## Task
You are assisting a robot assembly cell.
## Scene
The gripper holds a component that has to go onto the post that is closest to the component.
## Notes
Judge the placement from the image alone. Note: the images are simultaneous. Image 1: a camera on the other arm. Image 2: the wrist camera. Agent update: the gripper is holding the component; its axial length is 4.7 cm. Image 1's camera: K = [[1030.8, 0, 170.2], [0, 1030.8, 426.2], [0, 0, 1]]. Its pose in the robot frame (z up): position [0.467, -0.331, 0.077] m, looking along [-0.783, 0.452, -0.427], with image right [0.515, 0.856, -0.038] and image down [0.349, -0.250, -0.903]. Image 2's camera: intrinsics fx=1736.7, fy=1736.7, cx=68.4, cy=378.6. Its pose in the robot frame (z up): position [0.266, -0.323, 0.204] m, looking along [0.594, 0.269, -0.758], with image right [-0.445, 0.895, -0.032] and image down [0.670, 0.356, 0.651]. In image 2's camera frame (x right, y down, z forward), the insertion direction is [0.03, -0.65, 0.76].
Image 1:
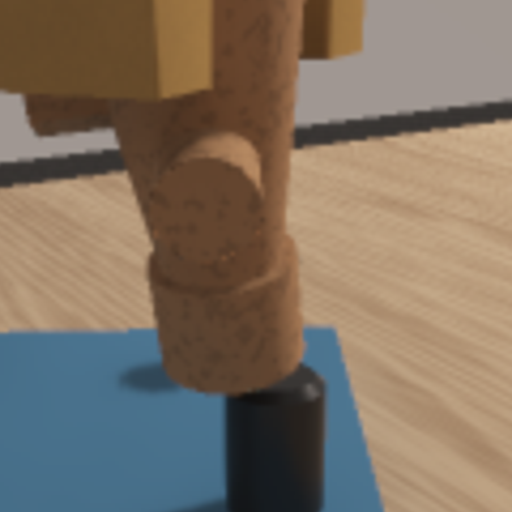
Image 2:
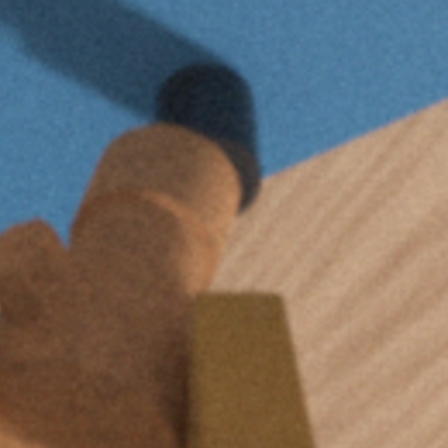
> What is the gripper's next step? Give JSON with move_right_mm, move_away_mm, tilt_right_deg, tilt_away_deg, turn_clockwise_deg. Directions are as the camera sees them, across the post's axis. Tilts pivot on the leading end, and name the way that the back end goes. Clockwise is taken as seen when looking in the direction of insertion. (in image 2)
{"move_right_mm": 5.0, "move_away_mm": 3.5, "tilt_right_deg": 13, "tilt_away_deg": 0, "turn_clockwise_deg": 0}
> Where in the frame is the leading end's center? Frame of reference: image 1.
(233, 354)
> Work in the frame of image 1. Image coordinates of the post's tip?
(274, 374)
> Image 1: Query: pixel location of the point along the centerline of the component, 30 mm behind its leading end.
(204, 119)
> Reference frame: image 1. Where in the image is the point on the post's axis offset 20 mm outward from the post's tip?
(275, 219)
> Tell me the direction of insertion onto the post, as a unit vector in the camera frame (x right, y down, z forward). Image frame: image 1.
[0.04, 0.90, 0.43]
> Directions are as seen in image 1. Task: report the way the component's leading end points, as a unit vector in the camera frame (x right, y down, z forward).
[0.14, 0.79, 0.60]
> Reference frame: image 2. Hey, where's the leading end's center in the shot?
(167, 185)
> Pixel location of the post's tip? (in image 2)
(209, 188)
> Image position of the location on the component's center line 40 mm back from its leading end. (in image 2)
(83, 404)
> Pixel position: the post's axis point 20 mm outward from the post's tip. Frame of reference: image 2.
(214, 287)
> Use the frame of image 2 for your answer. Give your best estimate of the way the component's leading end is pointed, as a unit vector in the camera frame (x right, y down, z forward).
[0.26, -0.65, 0.72]
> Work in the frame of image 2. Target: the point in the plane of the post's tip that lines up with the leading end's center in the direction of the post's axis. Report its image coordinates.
(167, 166)
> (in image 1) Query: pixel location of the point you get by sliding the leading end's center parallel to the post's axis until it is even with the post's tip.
(233, 384)
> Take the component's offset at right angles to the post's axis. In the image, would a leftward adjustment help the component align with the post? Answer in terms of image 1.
No
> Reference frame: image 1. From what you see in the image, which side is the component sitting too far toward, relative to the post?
The left
